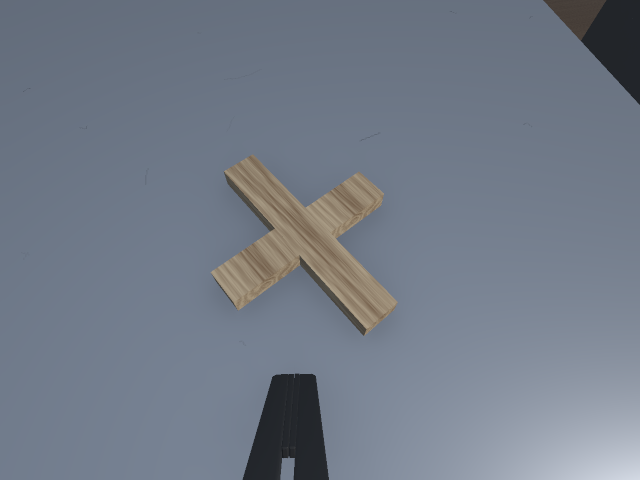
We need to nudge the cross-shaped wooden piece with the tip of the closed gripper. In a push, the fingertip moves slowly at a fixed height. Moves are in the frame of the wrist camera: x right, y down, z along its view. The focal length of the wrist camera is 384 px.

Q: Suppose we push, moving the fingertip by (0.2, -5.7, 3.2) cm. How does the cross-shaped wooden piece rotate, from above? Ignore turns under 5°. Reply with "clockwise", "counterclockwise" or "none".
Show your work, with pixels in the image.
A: The push goes from (294, 377) to (301, 244).
In the image, it goes mostly up.
The center of mass is at (302, 236).
The push's line passes through the center of mass.
Pushing up, through the center of mass, slides it with almost no turn.
Answer: none
